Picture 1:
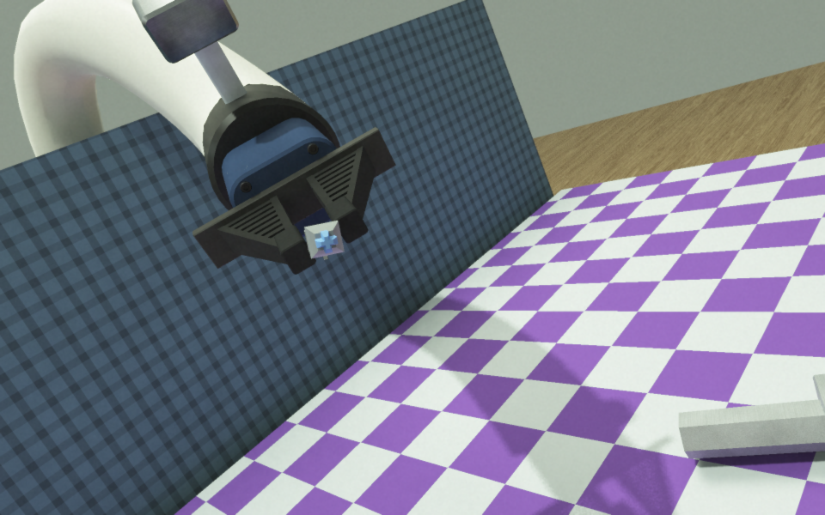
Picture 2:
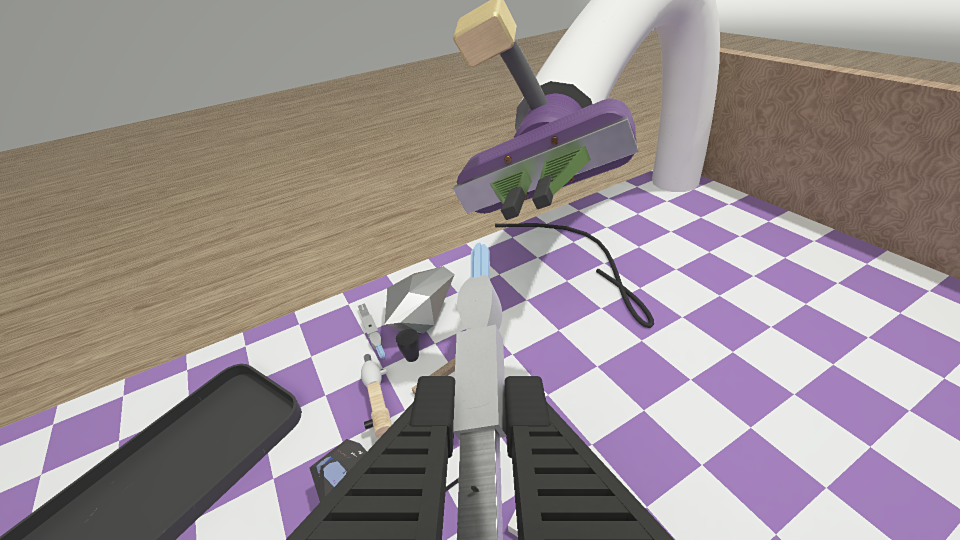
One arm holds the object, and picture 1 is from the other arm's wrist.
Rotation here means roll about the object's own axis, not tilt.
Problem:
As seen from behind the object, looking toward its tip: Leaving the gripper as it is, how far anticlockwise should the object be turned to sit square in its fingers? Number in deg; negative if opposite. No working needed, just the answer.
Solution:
-19

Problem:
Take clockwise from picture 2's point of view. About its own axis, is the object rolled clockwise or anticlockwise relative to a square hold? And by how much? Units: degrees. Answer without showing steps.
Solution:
Anticlockwise, 19 degrees

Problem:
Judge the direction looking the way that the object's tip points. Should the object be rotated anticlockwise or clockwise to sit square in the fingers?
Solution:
Clockwise
